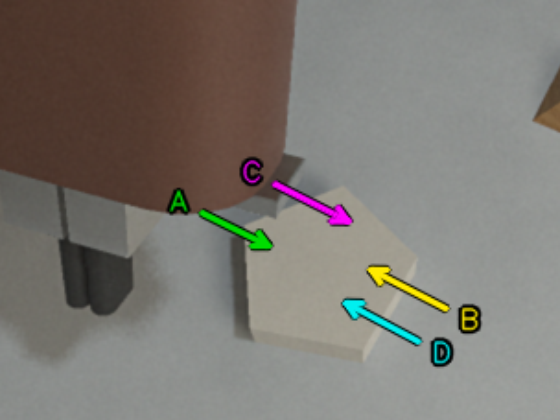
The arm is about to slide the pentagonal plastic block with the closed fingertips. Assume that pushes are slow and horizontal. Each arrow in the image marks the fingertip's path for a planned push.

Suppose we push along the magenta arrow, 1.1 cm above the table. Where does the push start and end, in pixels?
From (275, 184) to (348, 221)

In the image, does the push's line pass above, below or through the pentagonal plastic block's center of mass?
Above it

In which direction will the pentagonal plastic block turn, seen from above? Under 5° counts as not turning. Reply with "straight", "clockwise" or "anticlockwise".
clockwise
